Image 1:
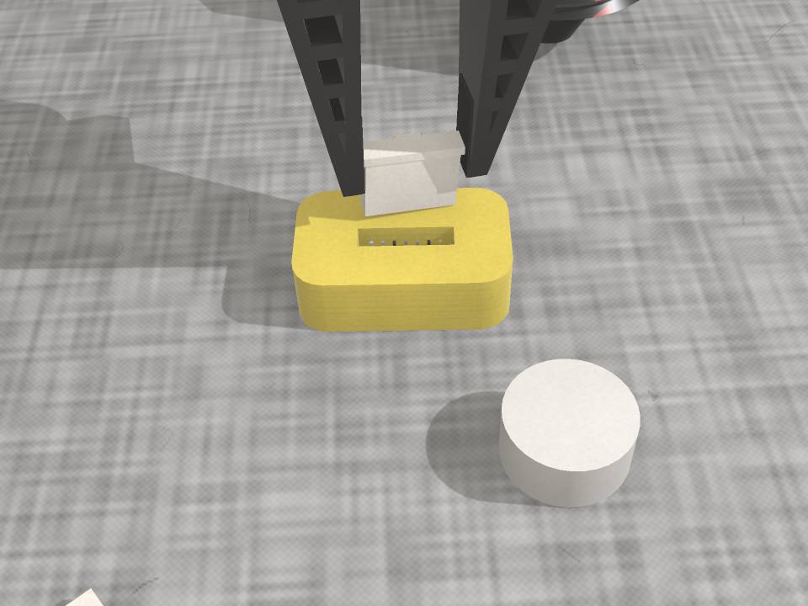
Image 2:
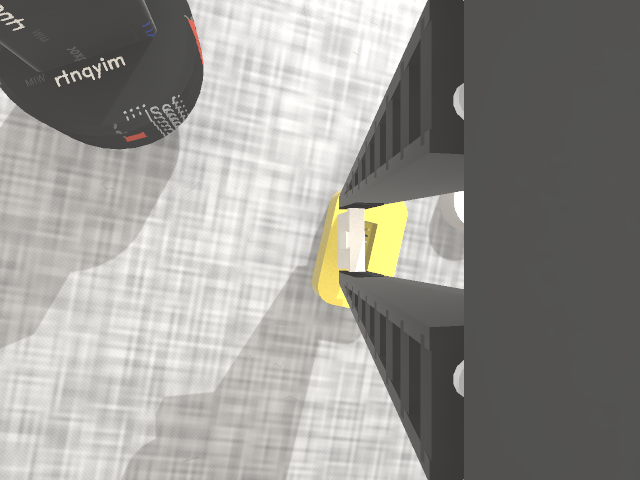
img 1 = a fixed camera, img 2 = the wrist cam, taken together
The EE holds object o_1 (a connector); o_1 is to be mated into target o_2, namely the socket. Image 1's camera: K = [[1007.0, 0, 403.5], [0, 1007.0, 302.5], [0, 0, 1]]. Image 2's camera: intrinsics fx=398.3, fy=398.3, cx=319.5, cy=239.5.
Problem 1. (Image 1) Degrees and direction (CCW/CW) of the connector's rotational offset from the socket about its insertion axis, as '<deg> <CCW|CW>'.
13 CCW
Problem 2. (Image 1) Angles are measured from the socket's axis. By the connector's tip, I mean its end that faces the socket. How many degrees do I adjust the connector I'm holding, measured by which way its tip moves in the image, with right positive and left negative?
4°
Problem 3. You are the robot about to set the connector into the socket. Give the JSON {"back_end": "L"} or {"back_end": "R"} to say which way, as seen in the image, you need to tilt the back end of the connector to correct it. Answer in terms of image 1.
{"back_end": "L"}
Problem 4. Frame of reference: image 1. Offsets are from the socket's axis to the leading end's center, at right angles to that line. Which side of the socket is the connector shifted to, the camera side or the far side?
The far side, 9.5 mm.
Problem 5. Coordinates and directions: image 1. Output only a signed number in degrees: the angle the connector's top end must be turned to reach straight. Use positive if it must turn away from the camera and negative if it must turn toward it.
2
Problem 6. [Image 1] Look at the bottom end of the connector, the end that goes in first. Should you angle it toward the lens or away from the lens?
toward
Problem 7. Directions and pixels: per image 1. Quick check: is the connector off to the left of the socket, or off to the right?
It's off to the right.
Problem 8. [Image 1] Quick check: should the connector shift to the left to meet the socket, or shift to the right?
It should shift to the left.
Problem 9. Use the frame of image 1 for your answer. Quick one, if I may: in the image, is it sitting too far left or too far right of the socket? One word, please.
right
